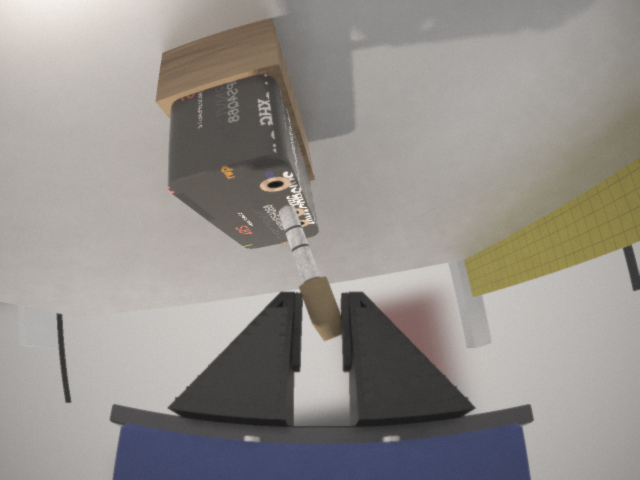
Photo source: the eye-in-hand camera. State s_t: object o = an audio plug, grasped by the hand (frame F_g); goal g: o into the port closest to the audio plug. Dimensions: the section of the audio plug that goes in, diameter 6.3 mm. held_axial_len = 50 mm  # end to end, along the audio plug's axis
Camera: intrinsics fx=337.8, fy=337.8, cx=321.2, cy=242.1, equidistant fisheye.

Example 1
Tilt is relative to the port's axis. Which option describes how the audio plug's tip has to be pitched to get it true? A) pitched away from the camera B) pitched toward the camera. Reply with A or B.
B
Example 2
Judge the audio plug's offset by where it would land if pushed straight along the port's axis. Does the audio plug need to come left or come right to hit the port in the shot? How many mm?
Left, 2.6 mm
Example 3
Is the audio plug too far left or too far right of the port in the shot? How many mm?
Right, 2.6 mm
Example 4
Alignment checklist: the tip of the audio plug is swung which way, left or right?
left
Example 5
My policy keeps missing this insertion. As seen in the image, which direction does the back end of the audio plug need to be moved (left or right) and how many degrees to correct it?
Left, 10.0 degrees
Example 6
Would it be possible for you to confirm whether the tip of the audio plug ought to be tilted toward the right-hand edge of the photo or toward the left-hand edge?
It ought to be tilted toward the right-hand edge.
